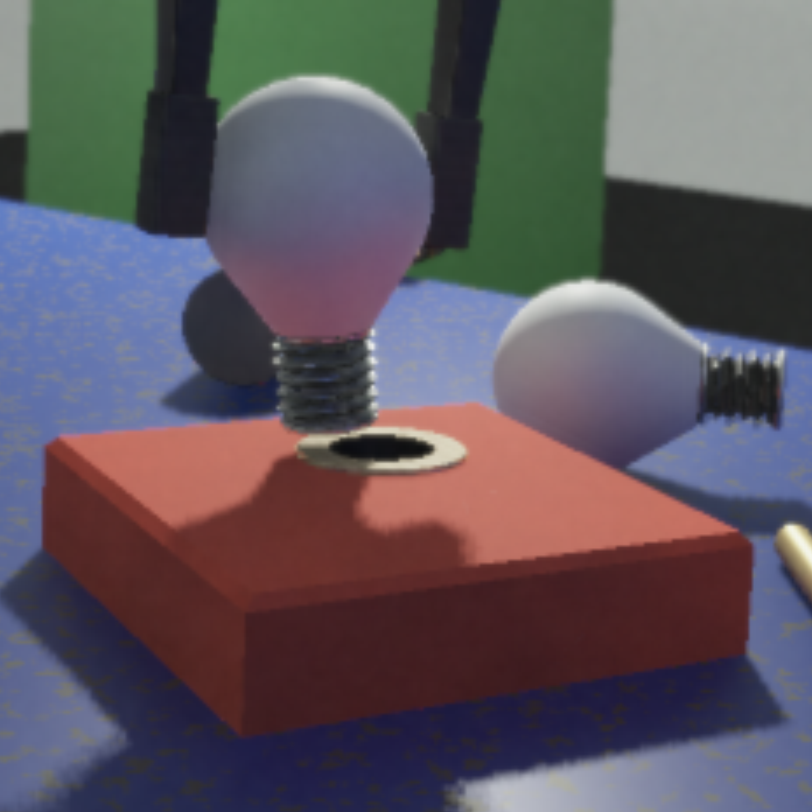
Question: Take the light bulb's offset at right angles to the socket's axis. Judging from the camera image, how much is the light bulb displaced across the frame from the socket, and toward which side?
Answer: 9.0 mm toward the left
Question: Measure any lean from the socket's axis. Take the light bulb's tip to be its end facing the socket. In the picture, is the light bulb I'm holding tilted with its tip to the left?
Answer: No
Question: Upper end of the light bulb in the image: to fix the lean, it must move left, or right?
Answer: right
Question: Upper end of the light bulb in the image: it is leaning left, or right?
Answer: left
